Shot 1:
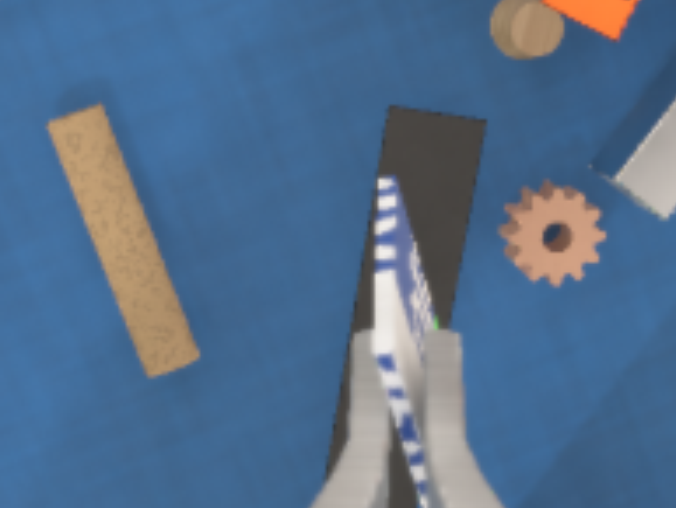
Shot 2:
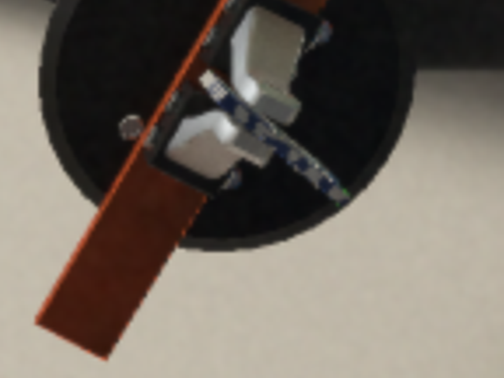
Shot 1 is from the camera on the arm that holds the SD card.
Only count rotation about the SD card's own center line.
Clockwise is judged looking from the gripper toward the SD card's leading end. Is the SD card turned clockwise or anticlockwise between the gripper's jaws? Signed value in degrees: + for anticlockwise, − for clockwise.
12.8

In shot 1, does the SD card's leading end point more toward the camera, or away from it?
away

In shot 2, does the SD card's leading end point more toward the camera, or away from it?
toward
